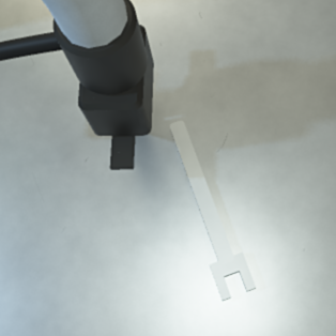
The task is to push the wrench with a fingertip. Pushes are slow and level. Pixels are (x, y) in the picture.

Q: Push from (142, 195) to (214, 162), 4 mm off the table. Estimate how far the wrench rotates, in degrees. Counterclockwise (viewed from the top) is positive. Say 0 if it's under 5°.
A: -21

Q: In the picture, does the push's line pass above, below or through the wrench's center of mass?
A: Above it

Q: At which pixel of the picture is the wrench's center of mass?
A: (208, 212)

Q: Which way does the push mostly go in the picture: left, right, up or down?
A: right
